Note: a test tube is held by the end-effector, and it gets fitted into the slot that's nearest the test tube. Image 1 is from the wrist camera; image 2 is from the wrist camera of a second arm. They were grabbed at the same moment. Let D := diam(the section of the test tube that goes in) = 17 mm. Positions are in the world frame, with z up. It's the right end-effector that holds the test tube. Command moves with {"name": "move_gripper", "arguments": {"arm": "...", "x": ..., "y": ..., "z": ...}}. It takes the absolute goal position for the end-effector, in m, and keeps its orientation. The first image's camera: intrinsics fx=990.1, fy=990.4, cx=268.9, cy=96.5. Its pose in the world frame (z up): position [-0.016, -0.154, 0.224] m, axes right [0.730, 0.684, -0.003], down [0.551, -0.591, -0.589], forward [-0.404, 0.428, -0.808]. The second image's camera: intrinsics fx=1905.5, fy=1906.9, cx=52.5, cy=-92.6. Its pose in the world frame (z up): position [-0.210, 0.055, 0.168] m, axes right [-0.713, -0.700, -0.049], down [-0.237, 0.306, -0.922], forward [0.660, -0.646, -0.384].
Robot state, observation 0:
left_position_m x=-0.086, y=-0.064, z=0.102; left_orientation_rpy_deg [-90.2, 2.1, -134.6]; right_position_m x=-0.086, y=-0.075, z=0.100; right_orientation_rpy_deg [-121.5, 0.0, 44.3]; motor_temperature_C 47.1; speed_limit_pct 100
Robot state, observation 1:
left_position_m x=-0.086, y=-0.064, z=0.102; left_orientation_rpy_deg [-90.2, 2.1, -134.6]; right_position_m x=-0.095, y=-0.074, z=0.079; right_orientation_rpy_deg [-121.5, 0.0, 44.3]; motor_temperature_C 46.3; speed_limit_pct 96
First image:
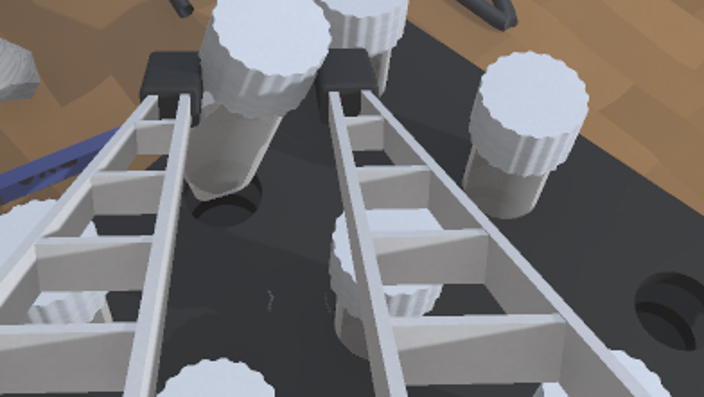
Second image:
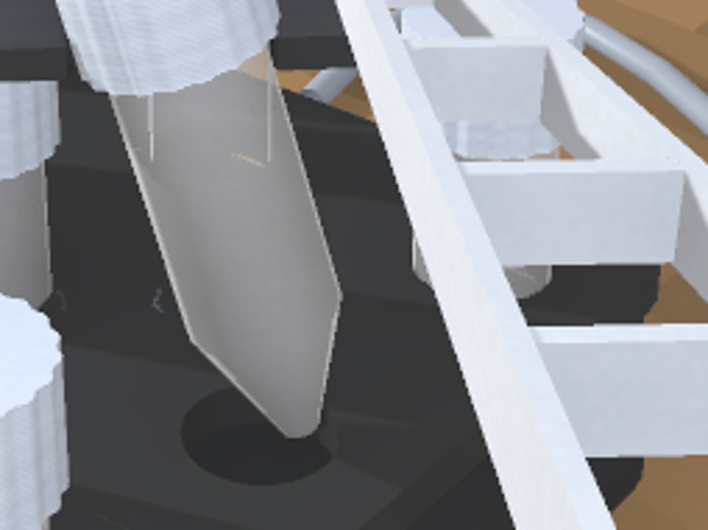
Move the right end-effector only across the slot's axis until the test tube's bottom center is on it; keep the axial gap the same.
{"name": "move_gripper", "arguments": {"arm": "right", "x": -0.092, "y": -0.071, "z": 0.079}}
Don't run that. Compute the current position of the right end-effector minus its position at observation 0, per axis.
x=-0.009, y=0.001, z=-0.021
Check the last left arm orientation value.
[-90.2, 2.1, -134.6]
